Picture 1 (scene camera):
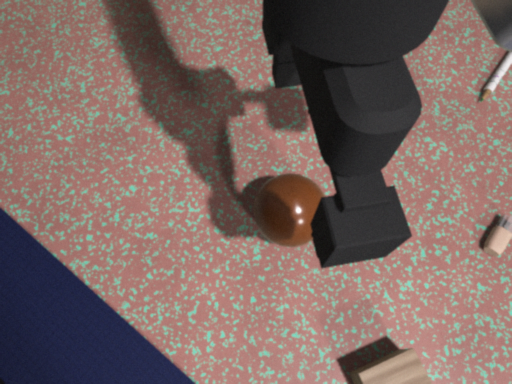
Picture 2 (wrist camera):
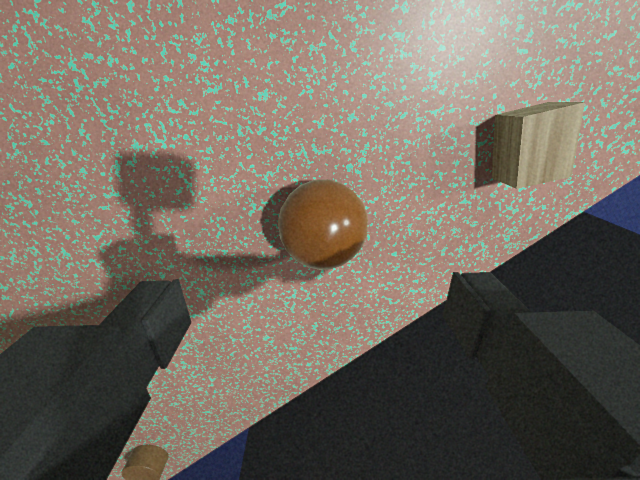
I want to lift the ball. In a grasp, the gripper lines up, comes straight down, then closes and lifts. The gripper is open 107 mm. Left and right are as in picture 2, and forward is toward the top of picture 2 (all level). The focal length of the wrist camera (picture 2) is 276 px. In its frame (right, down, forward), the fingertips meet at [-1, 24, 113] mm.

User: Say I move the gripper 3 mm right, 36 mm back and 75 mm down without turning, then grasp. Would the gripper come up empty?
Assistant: Yes

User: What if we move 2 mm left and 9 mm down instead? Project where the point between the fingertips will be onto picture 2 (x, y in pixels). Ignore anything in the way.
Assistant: [312, 284]

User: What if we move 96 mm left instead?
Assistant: [79, 301]
